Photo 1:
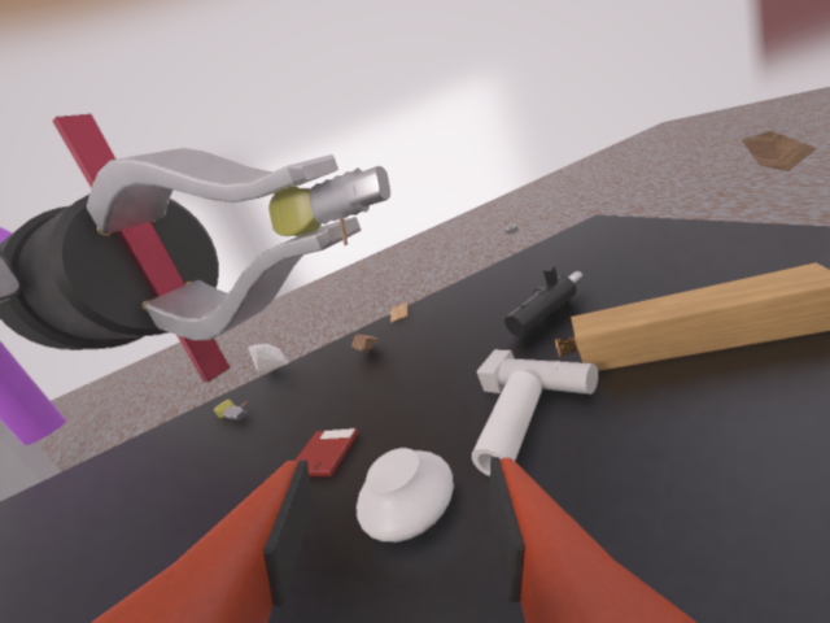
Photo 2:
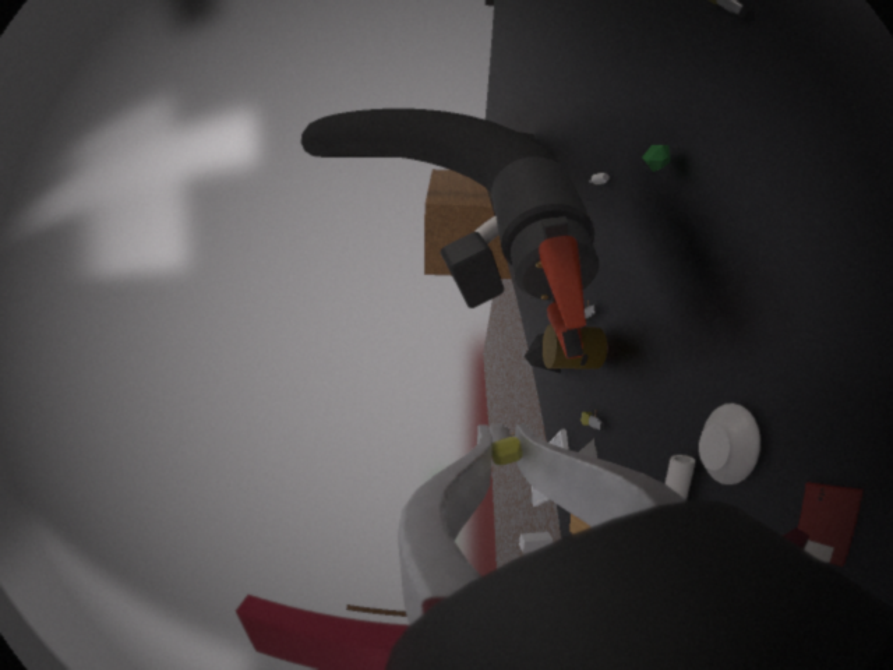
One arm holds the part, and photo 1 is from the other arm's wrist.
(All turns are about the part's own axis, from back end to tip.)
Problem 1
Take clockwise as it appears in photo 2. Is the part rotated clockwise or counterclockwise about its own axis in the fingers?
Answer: Counterclockwise
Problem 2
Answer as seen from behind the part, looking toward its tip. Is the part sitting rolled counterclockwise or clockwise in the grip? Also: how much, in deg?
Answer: Counterclockwise, 16°
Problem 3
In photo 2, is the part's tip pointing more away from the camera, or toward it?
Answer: Away
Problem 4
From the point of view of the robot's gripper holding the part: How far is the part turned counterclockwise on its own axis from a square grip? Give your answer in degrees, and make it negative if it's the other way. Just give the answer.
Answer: +16
